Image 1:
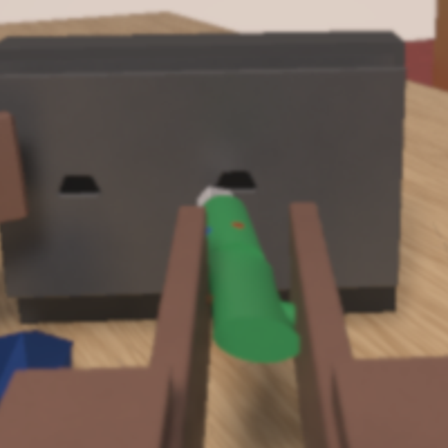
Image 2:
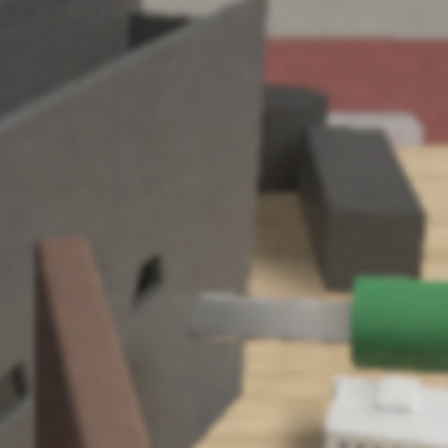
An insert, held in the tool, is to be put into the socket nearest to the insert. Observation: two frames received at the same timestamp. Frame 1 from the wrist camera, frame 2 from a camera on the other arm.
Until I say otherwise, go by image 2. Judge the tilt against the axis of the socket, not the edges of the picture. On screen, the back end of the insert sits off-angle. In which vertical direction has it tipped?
Up

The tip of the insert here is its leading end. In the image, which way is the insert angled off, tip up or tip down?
Tip down

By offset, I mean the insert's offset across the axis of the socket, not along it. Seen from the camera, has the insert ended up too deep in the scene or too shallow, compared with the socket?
Too shallow

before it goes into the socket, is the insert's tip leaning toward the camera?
yes

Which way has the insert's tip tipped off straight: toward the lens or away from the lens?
Toward the lens, by 3°.

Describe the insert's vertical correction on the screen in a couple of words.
Move it up

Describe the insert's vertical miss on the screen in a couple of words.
Too far down

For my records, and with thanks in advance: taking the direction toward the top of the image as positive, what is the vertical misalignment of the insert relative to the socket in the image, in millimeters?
-2.6 mm
